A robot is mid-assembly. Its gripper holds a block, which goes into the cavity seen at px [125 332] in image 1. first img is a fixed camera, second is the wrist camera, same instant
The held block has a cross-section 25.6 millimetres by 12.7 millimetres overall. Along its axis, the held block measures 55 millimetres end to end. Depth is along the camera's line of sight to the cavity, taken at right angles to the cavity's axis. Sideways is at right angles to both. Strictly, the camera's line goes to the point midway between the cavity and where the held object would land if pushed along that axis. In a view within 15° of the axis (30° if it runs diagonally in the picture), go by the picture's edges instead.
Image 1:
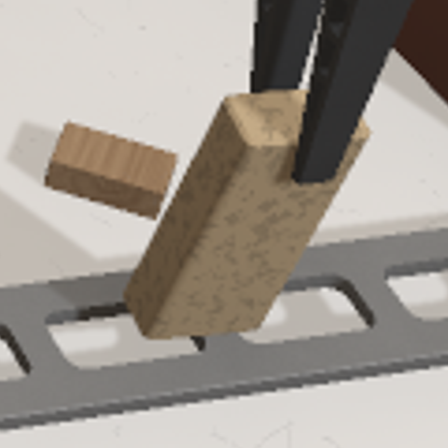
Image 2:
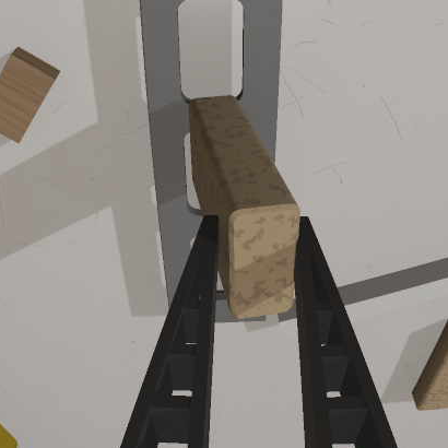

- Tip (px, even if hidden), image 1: (190, 312)
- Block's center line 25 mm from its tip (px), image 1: (237, 225)
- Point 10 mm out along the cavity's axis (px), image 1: (137, 293)
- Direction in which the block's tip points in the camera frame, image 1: [-0.17, 0.64, 0.75]
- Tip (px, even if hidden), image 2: (213, 140)
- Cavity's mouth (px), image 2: (213, 174)
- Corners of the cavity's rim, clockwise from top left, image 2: (182, 130), (242, 128), (241, 214), (187, 216)
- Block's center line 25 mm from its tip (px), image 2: (232, 186)
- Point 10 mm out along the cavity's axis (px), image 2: (214, 194)
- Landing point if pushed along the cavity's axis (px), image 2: (213, 135)
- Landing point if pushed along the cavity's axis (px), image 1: (186, 324)
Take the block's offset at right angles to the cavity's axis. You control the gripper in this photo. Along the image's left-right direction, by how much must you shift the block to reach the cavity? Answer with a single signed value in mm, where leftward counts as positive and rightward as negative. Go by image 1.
+10.5 mm
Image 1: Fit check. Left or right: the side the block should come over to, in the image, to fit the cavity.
Left
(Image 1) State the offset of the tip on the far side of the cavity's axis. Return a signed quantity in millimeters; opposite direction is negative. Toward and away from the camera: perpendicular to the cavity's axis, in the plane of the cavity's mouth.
7.5
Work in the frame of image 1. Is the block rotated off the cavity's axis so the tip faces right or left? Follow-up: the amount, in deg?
8 deg left
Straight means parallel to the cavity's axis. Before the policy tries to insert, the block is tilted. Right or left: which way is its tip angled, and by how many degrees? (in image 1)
Left, 8 degrees
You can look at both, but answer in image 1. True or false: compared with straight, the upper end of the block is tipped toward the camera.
True
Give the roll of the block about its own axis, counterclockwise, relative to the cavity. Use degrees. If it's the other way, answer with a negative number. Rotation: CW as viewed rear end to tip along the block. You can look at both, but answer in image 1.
0
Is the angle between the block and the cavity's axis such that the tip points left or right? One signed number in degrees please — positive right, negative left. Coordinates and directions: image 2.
-9
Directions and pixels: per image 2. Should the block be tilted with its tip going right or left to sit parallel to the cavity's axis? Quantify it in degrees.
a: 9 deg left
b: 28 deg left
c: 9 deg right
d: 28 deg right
c
